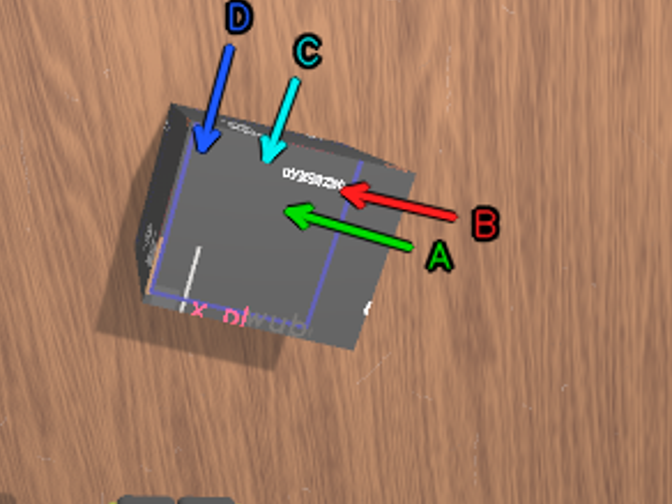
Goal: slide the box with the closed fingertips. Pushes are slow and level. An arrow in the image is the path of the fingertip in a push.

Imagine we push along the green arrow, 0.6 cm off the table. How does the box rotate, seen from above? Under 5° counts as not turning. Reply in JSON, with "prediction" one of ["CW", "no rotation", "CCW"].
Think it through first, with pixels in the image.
The push goes from (409, 247) to (289, 211).
In the image, it goes mostly left.
The center of mass is at (253, 214). Projected to the push's height, it's at (238, 197).
The push's line passes through the center of mass.
Pushing left, through the center of mass, slides it with almost no turn.
Answer: {"prediction": "no rotation"}
